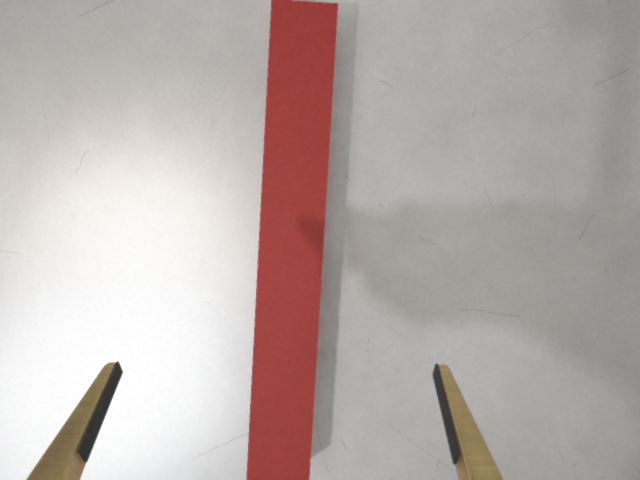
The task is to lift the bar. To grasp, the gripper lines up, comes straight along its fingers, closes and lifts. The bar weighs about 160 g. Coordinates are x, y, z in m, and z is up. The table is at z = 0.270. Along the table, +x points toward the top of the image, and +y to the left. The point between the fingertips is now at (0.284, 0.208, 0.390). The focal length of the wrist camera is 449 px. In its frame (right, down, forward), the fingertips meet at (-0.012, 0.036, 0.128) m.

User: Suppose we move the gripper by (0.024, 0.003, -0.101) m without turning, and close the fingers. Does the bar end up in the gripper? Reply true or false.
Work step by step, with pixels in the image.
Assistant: Open fingertips: (201, 252) and (376, 254)
Their height above the table: 0.019 m
Way in: clear.
The fingers overlap it by 0.007 m from their tips.
Width at the pads: 0.032 m
Once gripped, the pads press on it head-on.
Weight: about 160 g
Center of mass: (292, 247)
The pads can hold that.
Answer: true
